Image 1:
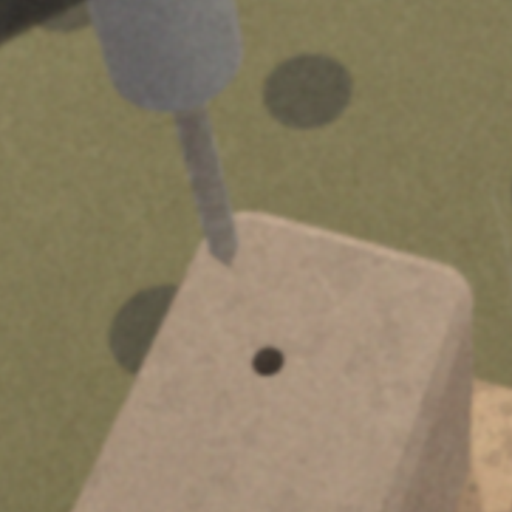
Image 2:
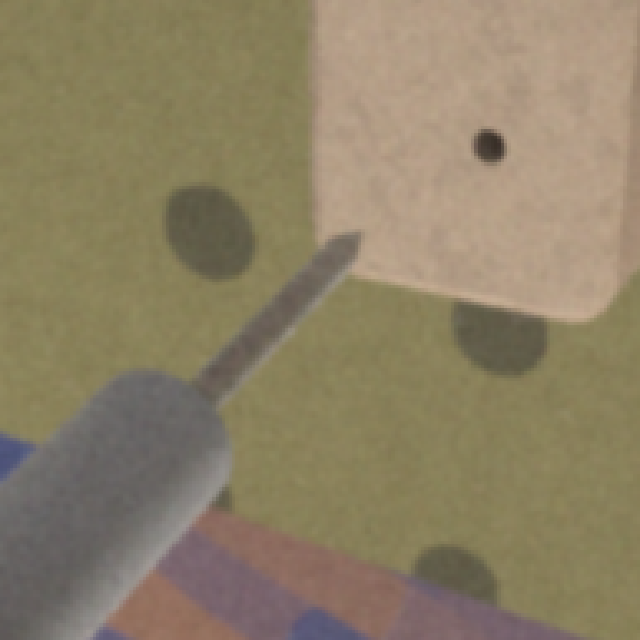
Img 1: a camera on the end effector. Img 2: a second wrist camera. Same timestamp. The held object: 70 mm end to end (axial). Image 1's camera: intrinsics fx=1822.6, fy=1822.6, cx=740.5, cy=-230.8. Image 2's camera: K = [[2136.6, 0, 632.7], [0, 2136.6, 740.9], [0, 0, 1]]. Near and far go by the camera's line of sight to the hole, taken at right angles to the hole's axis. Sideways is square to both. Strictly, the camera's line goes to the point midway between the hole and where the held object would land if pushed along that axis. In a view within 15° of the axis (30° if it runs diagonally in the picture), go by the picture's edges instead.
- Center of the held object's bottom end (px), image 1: (228, 265)
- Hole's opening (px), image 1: (268, 361)
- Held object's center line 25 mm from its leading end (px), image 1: (173, 46)
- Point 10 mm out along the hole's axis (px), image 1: (256, 302)
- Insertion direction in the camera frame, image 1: [-0.11, 0.65, 0.75]
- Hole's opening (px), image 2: (489, 146)
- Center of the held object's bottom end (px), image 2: (360, 232)
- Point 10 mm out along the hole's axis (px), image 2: (428, 204)
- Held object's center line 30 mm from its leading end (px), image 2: (102, 500)
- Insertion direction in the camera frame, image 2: [0.30, -0.56, 0.77]
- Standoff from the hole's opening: 20.0 mm
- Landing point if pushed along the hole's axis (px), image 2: (490, 111)
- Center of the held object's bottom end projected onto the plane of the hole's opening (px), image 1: (255, 390)

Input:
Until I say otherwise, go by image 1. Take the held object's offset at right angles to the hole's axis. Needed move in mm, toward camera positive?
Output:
-1.8 mm

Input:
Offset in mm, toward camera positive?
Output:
1.8 mm

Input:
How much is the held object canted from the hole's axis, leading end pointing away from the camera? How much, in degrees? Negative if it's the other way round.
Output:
-1

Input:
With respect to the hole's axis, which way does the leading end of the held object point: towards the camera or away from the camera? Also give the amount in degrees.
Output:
Towards, 1°

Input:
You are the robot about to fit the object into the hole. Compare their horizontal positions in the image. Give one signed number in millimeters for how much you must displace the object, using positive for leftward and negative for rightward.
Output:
-1.2 mm

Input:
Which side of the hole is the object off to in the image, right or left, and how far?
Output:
Left, 1.2 mm
